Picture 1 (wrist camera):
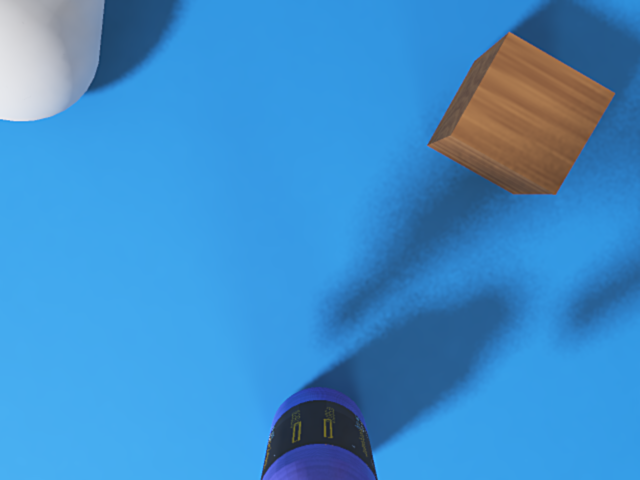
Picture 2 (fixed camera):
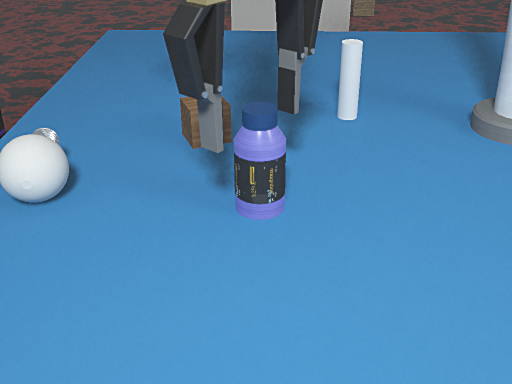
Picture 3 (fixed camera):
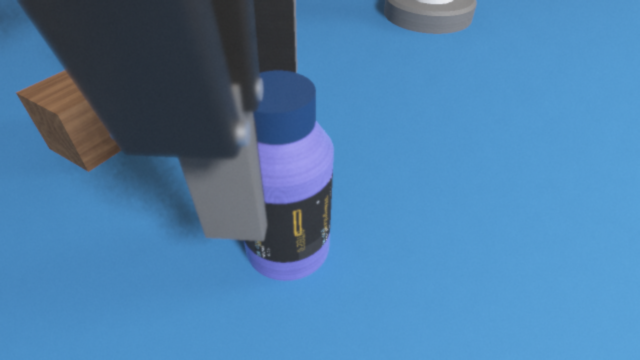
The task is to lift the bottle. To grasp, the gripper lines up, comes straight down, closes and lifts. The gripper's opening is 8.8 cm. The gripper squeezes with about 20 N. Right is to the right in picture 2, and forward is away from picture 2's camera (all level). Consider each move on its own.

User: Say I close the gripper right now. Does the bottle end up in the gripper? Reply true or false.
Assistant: true

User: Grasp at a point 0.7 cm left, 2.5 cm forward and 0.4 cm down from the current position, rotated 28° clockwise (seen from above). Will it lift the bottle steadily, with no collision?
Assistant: No

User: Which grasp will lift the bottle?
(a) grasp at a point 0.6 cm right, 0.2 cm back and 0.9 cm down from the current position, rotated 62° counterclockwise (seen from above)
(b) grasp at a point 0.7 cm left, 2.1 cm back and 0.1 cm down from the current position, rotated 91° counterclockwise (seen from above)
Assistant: (a)

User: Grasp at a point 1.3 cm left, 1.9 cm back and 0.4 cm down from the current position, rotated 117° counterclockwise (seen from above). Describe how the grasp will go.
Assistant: It slips out as the fingers close.

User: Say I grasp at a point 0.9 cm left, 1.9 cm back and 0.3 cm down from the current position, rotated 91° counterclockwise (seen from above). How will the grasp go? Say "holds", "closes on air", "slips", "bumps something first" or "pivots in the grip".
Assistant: slips

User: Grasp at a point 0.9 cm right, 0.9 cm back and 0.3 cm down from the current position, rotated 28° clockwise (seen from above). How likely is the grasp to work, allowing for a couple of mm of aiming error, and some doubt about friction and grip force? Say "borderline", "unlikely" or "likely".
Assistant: likely

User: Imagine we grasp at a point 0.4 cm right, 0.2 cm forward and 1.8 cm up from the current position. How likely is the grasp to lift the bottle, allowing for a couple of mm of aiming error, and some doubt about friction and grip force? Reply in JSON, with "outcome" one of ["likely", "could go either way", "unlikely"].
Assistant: {"outcome": "could go either way"}

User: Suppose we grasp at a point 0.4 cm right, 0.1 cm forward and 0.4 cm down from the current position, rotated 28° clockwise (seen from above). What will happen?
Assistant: It's held firmly, and lifts cleanly.

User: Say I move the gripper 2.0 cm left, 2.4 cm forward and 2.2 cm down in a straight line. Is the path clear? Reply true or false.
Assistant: true

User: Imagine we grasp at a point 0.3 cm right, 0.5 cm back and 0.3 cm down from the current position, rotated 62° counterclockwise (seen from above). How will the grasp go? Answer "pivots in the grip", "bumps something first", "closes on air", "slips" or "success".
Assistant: success

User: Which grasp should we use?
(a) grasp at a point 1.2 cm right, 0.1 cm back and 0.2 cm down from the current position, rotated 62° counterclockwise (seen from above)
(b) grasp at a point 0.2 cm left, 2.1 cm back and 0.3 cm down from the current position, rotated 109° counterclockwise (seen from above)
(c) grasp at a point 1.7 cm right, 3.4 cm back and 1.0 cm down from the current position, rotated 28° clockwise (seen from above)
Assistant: (a)
